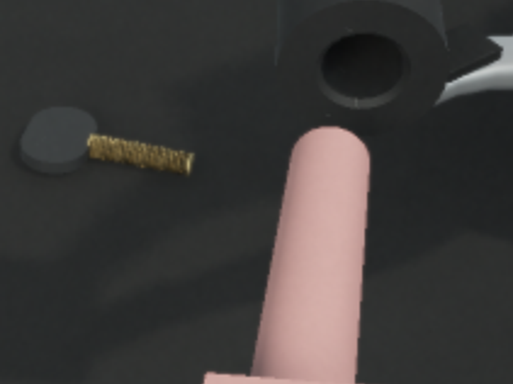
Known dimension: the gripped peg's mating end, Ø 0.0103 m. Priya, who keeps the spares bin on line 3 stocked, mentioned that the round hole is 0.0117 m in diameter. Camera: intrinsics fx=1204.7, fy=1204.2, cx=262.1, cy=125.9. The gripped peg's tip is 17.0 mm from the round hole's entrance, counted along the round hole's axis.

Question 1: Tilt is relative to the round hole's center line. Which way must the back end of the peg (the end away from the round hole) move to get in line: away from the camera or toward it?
Away from the camera
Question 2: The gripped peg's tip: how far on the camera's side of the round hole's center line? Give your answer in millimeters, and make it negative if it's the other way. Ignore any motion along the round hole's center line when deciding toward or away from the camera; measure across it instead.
-1.5
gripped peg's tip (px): (330, 161)
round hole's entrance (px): (362, 71)
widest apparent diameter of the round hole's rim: 83 px
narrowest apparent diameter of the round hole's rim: 65 px
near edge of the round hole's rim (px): (361, 37)
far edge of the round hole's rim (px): (364, 103)
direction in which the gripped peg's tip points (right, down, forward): [0.11, -0.46, 0.88]
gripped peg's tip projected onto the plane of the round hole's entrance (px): (327, 81)
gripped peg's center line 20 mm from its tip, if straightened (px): (334, 275)
